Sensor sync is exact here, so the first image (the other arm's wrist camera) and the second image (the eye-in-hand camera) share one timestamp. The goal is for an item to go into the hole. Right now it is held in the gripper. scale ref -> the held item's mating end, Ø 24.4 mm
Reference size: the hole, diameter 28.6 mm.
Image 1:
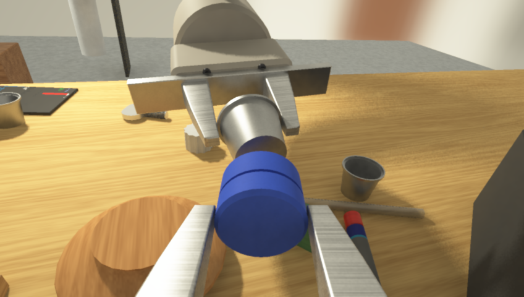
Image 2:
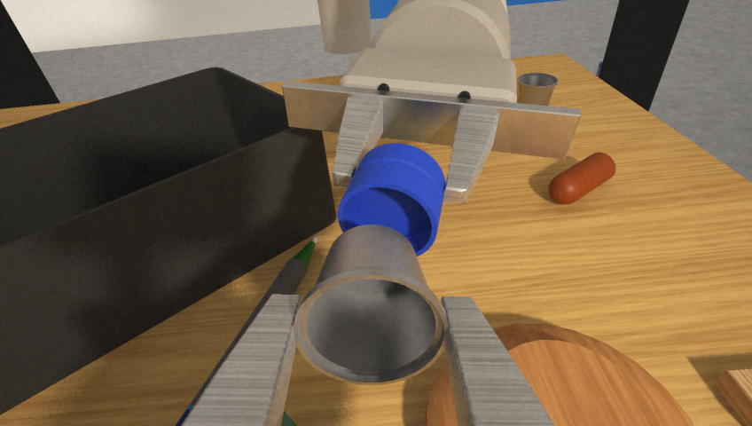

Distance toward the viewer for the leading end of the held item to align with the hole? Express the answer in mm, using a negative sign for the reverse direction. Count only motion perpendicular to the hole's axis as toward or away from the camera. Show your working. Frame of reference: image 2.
Image 2: leading end at [371, 261], hole at [386, 224]
Image 1: leading end at [261, 157], hole at [261, 184]
Let g be the gap along the axis, d the offset away from image 2's camera, and s the offset to the right in image 2
s ≈ -0.5 mm
In image 2 it looks 11.0 mm out along the axis: 0.69 g + 0.73 d = 11.0
In image 1 it looks 12.6 mm out along the axis: 0.61 g - 0.77 d - 0.18 s = 12.6
Solving: g = 18.0 mm, d = -2.0 mm
=> -2.0
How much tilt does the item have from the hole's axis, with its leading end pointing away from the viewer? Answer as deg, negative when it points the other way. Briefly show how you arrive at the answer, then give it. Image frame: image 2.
If it were straight, the item would be seen about 49° from end-on
It's seen about 37° from end-on
Its back end leans 49 - 37 = 12° toward the viewer, so its leading end points away from the viewer
=> 12
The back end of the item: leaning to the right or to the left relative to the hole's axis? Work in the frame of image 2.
right
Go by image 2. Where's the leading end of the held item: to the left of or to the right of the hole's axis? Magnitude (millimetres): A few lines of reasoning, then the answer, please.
Leading end at [371, 261], hole at [386, 224]
Gap along the axis ≈ 18.1 mm
Pushed straight in, it lands at [386, 220]
Its miss has a component of 1.6 px to the left
Scale that way ≈ 3.21 px/mm
Offset = 1.6 / 3.21 = 0.5 mm
=> left, 0.5 mm
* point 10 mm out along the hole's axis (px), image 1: [261, 170]
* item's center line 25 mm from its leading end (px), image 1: [250, 125]
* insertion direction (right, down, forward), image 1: [0.00, 0.53, -0.85]
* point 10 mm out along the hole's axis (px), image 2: [378, 246]
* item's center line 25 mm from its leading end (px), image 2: [371, 328]
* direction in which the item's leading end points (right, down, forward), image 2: [0.00, -0.53, 0.85]
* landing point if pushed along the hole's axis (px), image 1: [261, 180]
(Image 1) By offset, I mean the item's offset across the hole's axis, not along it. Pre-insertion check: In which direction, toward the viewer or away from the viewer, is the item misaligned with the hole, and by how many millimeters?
Toward the viewer, 1.9 mm
